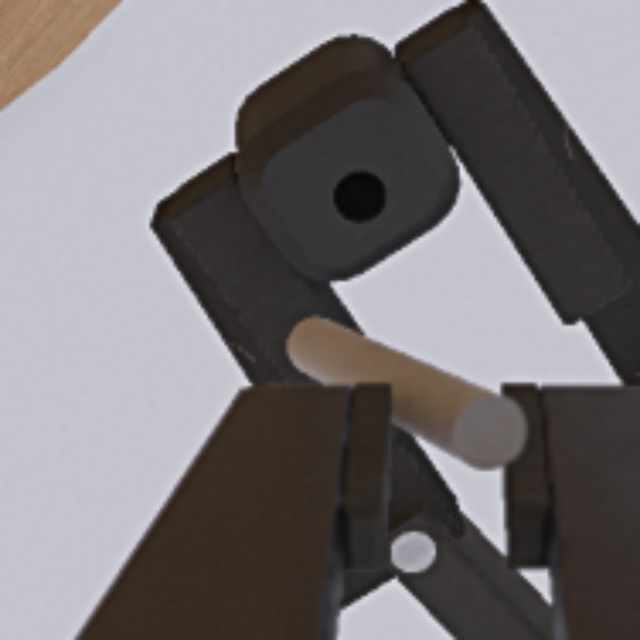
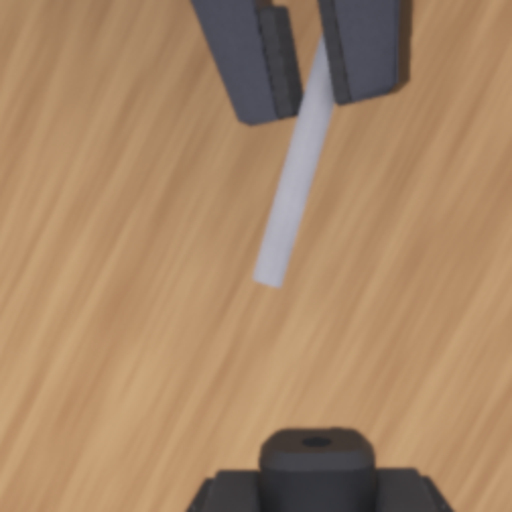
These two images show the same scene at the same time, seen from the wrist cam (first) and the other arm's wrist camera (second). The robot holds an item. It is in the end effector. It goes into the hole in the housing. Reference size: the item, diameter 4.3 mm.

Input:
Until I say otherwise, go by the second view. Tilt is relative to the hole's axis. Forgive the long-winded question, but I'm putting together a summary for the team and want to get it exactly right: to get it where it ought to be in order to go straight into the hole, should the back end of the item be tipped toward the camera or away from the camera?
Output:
Toward
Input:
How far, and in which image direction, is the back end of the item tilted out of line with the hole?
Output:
18° to the right
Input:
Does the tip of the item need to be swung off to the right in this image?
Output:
Yes.
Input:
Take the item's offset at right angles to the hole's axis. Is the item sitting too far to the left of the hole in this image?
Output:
Yes
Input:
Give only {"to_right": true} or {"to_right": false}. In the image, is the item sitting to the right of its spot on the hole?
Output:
{"to_right": false}
